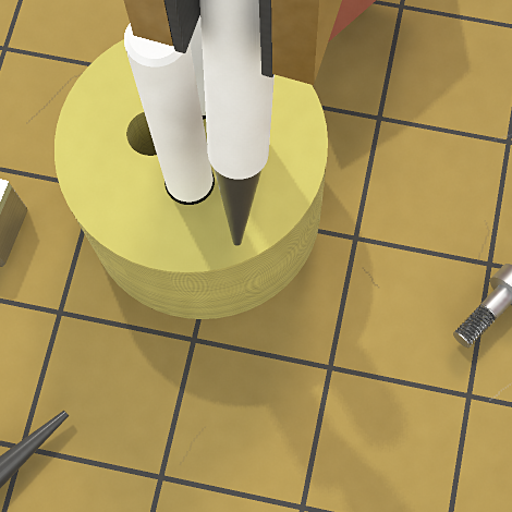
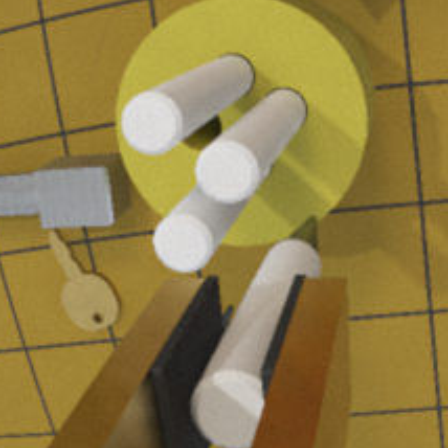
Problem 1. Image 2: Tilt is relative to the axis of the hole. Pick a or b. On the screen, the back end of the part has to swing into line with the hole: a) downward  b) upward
a
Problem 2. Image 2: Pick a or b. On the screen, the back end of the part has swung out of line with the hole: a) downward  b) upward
b
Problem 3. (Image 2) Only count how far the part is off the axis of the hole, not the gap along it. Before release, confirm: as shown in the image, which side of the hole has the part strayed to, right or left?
Right
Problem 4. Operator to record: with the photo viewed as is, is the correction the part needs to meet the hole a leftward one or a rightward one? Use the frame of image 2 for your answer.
Leftward
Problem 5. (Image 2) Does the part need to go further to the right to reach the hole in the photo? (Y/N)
N
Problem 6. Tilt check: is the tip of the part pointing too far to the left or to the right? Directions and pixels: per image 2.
left
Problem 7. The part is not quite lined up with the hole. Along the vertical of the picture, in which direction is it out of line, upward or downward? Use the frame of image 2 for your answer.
Downward
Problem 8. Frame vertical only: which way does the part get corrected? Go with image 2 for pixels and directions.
Toward the top
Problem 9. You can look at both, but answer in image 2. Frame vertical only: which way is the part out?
Toward the bottom
